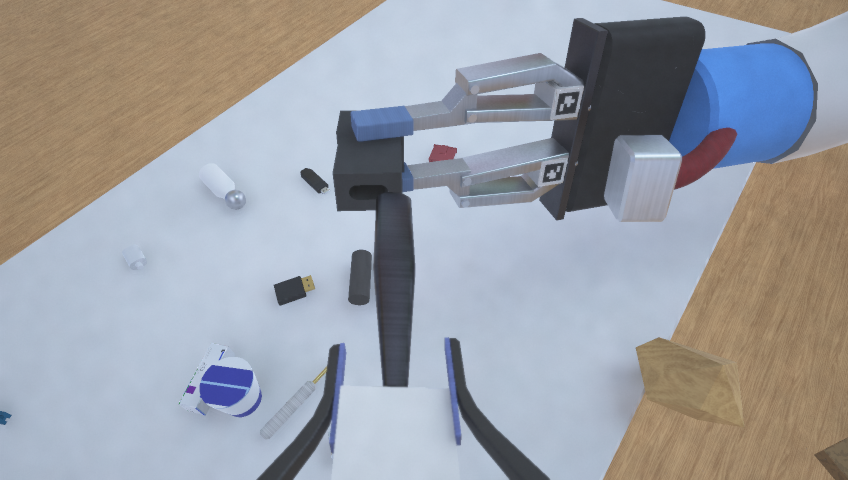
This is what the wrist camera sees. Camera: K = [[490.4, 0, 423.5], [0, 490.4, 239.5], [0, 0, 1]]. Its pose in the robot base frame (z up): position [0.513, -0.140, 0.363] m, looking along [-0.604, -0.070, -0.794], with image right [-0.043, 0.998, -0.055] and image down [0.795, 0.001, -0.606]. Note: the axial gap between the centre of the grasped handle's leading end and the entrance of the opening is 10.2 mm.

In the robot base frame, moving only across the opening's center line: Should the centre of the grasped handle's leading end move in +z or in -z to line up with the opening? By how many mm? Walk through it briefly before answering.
Move right ≈ -11.4 mm, along [-0.07, 0.99, -0.14]
Move away from the camera ≈ 5.6 mm, along [0.25, -0.12, -0.96]
z: -11.4 × -0.14 + 5.6 × -0.96 = -3.8 mm
Final answer: 3.8 mm -z
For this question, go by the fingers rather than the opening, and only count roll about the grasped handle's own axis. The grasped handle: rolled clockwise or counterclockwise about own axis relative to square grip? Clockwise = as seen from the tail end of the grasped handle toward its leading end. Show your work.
Across its leading end, its midline runs from [383, 194] to [404, 196]
Square in the fingers, that would run from [383, 195] to [404, 194]
So it's rolled about 8° clockwise
Final answer: clockwise
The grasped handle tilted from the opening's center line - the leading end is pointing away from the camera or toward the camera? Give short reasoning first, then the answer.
Leading end at [393, 195]
50 mm back along its center line: [394, 266]
If it were straight, that would be at [394, 270]
The difference has a component of 4.5 px toward the camera
At about 2.04 px/mm, that's 4.5 / 2.04 = 2.2 mm
Its tail end leans asin(2.2 / 50) = 3° that way, so its leading end points away from the camera
Final answer: away
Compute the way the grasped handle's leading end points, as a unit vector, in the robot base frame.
[-0.95, -0.11, -0.28]
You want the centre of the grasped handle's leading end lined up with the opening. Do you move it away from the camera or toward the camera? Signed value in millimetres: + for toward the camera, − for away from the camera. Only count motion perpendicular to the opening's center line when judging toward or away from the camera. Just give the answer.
-5.6
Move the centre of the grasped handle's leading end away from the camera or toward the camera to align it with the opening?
away
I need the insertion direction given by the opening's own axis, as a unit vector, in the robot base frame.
[-0.97, -0.11, -0.24]
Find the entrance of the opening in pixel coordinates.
[368, 192]
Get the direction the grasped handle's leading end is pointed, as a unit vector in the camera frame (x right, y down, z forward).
[-0.05, -0.59, 0.81]
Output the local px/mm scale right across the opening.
2.2
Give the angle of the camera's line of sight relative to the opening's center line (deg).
33
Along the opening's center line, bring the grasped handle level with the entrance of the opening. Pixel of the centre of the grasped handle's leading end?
[393, 183]
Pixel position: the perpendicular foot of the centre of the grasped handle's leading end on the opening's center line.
[367, 204]
